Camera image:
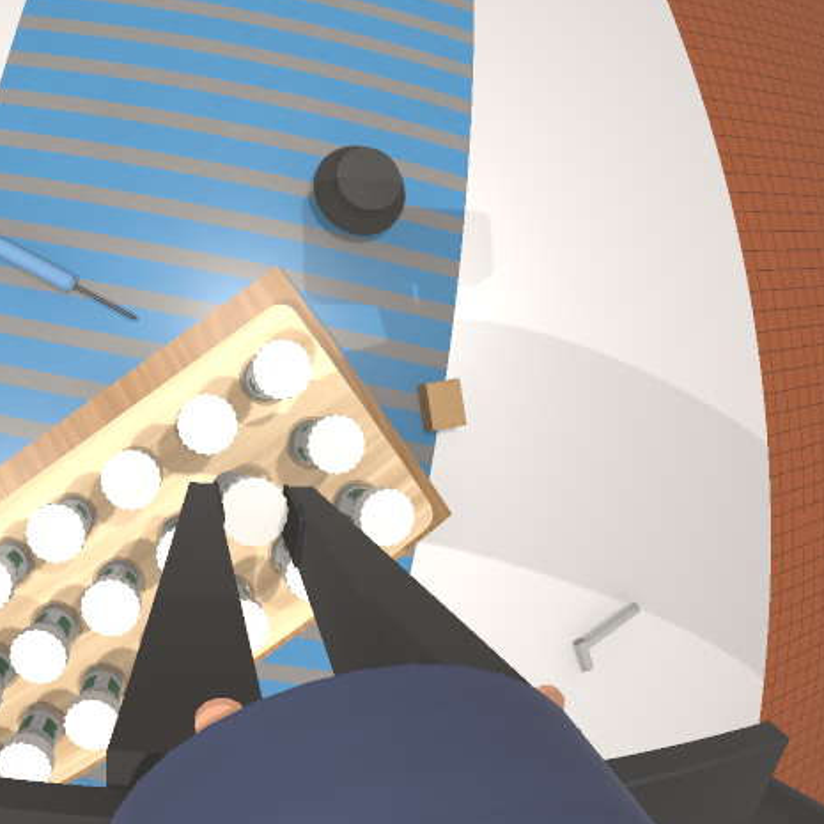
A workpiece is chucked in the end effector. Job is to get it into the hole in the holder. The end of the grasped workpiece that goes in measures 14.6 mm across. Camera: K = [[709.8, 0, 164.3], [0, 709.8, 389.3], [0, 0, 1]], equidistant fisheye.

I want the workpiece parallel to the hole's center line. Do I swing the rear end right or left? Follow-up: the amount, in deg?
0.0 deg
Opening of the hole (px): (248, 490)
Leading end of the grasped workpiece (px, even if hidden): (230, 491)
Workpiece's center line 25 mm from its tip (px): (237, 497)
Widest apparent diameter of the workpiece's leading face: 37 px
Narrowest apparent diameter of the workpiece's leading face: 36 px
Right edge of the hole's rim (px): (271, 490)
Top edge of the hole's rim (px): (248, 467)
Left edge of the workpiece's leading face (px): (212, 491)
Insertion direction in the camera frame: [0.00, 0.06, 1.00]
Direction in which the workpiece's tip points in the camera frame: [0.00, 0.06, 1.00]
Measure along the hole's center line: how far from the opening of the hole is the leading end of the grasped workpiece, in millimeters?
Unclear from nearly end-on: probably 0 to 14 mm. A look from the side would settle it.
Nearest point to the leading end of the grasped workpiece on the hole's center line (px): (248, 490)
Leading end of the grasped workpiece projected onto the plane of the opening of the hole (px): (230, 490)
